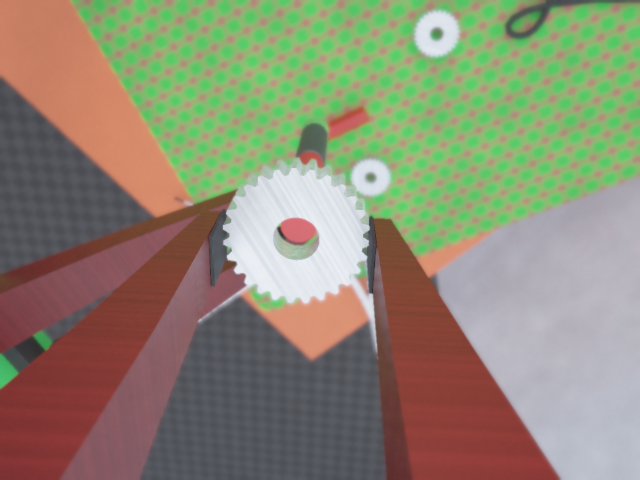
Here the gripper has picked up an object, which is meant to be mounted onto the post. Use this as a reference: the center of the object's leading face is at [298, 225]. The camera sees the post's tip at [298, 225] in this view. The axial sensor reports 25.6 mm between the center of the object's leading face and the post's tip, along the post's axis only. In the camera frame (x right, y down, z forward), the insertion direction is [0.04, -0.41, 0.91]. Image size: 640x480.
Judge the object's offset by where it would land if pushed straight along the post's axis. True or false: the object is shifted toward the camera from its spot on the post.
True

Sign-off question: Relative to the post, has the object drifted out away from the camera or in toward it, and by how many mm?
In toward the camera, 11 mm

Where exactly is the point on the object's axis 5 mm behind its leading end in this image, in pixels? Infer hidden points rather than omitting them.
[297, 233]

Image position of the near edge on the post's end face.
[301, 208]

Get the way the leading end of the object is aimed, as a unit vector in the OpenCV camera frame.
[0.04, -0.41, 0.91]

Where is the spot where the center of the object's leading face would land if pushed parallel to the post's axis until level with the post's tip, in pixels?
[304, 192]
